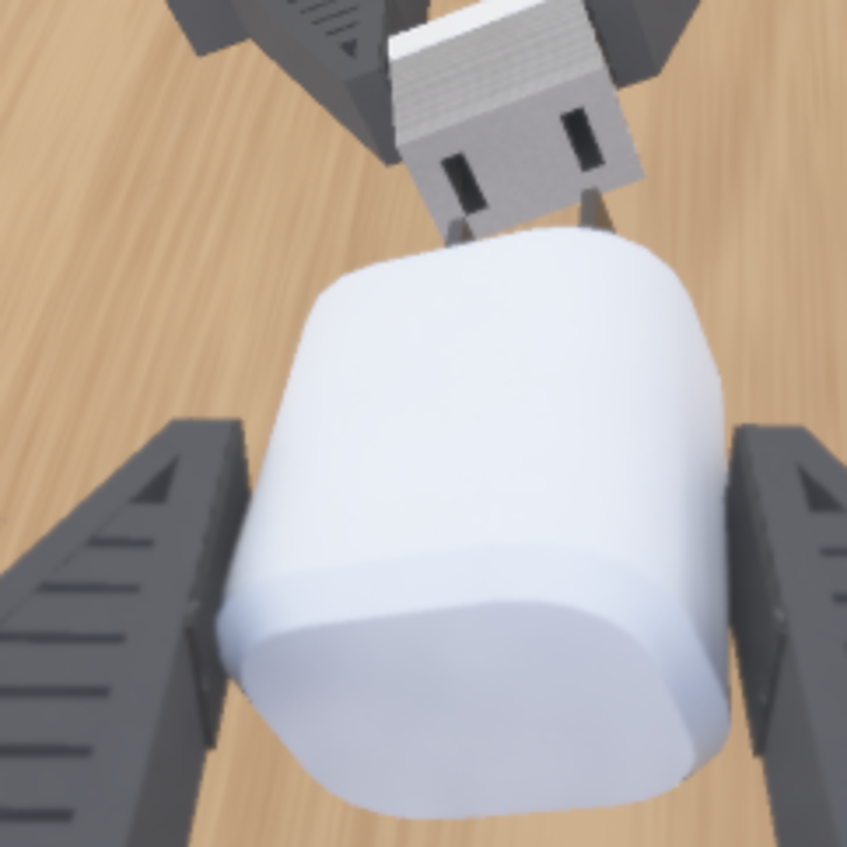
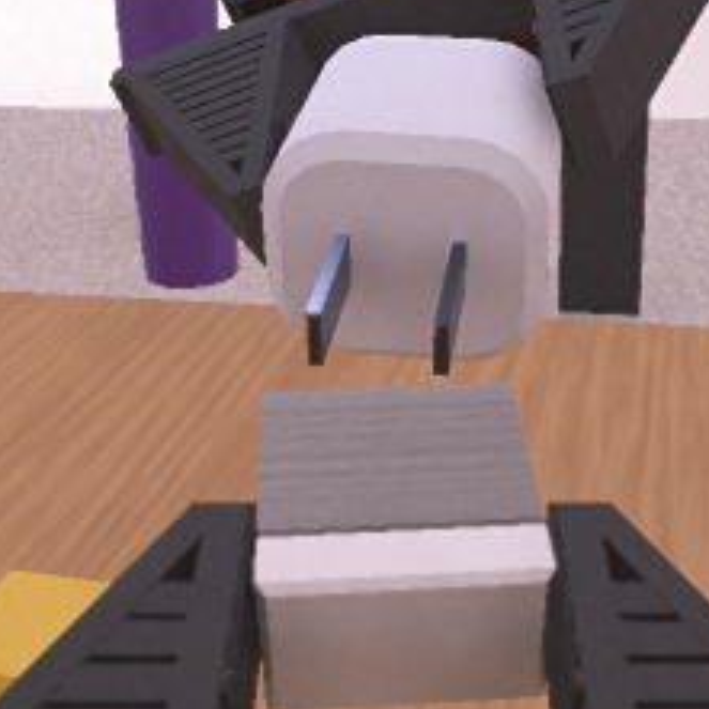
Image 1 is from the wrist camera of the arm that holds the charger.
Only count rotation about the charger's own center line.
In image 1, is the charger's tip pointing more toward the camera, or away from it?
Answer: Away
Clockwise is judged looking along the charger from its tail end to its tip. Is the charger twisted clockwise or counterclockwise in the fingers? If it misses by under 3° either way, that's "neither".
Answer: Counterclockwise
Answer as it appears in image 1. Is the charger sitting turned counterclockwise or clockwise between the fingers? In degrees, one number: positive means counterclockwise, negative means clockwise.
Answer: +21.2
